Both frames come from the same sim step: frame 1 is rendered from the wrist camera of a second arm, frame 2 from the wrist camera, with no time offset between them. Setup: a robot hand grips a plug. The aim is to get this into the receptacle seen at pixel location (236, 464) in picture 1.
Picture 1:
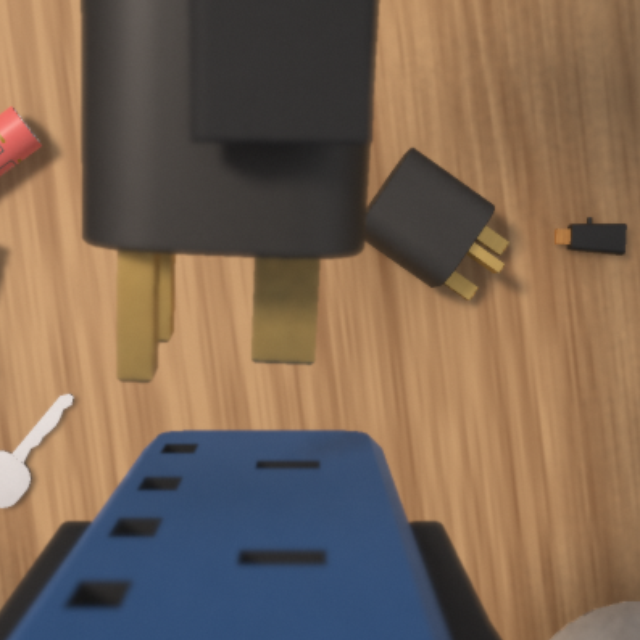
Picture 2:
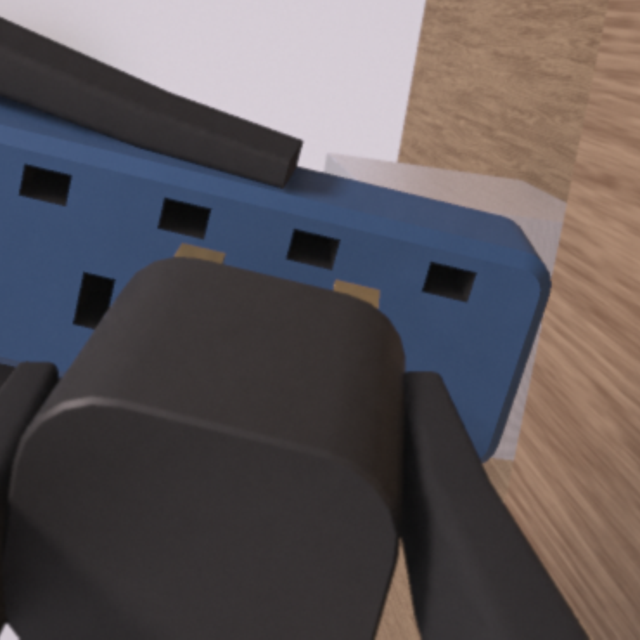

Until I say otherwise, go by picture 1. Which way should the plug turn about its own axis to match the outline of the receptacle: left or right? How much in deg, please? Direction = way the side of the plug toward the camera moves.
2.0 deg left
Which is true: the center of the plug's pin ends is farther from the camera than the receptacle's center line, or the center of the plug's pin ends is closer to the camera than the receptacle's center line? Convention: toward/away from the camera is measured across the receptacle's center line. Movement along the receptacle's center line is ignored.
Closer
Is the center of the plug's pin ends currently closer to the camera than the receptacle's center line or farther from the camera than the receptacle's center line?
Closer
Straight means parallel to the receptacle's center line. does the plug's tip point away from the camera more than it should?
yes
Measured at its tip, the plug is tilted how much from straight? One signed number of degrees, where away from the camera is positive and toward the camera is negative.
+5.7°
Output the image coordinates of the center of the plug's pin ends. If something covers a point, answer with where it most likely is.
(223, 358)
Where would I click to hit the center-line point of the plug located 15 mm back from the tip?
(227, 240)
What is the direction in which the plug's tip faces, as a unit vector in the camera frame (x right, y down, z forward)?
[-0.05, 0.97, 0.25]
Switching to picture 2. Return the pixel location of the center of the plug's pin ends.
(264, 338)
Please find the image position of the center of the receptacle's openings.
(365, 320)
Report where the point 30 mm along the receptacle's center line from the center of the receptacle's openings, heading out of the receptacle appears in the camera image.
(379, 405)
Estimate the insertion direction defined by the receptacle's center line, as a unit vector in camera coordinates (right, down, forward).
[0.03, -0.29, 0.96]
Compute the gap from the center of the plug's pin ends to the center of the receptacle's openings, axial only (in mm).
18
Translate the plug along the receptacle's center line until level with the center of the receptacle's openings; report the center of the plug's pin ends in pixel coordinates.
(267, 295)
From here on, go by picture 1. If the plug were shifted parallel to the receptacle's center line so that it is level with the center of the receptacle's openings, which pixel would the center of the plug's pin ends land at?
(225, 492)
